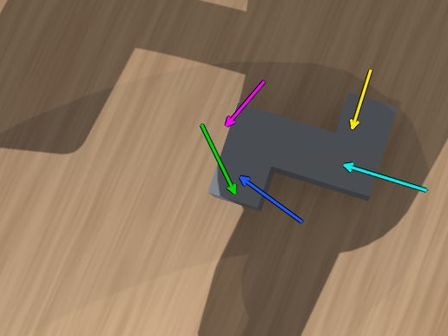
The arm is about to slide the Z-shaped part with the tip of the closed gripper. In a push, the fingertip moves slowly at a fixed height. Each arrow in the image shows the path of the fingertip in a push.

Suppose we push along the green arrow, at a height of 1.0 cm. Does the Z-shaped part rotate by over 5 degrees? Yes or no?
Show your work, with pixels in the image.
The push goes from (202, 125) to (234, 192).
In the image, it goes mostly down.
The center of mass is at (304, 152).
The push's line passes left of the center of mass.
Pushing down, left of the center of mass, turns it counterclockwise.
Answer: Yes
